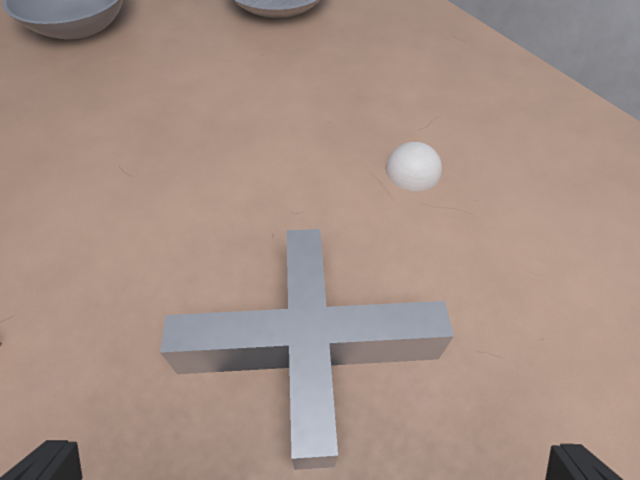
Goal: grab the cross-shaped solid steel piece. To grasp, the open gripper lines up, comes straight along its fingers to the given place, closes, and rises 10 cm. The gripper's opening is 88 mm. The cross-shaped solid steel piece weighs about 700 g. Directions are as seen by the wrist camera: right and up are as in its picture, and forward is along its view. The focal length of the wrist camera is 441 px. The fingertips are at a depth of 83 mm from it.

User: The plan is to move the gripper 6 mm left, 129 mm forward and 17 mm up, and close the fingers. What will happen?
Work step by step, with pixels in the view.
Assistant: Open fingertips: (213, 289) and (396, 291)
Their height above the table: 10 mm
Way in: a finger hits the cross-shaped solid steel piece at (185, 326).
Answer: A finger hits the cross-shaped solid steel piece on the way in.

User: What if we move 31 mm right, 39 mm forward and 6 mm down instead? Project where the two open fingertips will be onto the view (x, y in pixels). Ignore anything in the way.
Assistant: (270, 411) and (587, 413)

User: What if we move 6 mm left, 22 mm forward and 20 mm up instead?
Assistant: (105, 330) and (475, 333)
